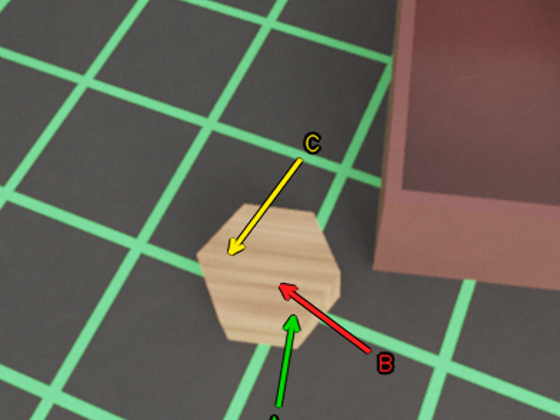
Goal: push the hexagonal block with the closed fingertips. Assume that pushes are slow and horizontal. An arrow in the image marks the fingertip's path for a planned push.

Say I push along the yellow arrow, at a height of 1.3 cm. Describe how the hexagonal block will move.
It slides, and turns counterclockwise by about 20° (seen from above).
